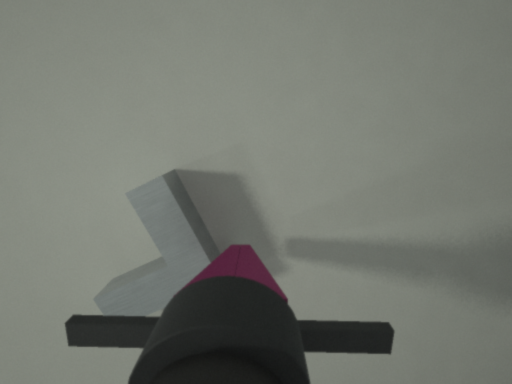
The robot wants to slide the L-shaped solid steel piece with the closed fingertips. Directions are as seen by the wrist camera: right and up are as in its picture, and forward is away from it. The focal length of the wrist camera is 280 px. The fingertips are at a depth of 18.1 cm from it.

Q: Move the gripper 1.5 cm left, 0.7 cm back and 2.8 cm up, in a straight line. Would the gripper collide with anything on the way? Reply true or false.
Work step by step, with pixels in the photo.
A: Path of the gripper's tip: [240, 254] to [215, 211]
Height above the table: 1.9 cm to 1.9 cm
Nothing is in the way.
Answer: false
